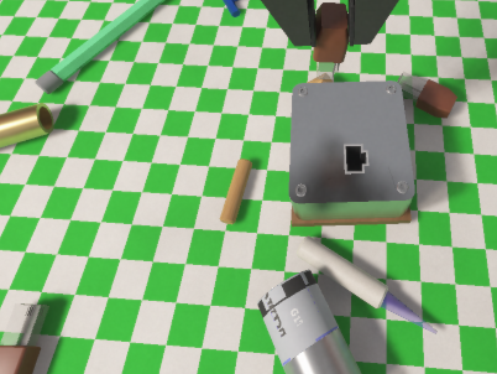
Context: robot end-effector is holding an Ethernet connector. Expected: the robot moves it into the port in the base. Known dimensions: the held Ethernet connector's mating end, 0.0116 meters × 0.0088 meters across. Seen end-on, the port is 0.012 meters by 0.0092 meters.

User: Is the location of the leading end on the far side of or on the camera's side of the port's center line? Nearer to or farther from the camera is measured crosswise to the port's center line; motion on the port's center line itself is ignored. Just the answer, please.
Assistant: far side

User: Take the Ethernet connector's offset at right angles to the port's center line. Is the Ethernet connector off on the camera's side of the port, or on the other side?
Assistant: the other side
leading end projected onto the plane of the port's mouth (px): (327, 113)
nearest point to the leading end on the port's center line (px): (356, 118)
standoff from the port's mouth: 42 mm

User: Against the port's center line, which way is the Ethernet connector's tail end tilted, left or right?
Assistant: right

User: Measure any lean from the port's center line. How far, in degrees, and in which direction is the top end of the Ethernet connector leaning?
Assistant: 8° to the right
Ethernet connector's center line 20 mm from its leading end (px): (329, 38)
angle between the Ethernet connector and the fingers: 8°
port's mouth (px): (353, 158)
